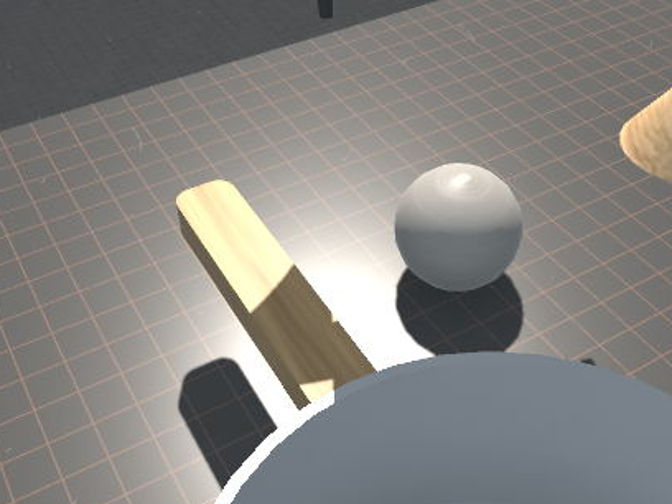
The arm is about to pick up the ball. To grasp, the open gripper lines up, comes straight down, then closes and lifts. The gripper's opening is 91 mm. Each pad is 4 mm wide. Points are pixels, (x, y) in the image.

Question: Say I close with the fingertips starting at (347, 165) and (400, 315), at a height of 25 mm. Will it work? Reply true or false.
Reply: false
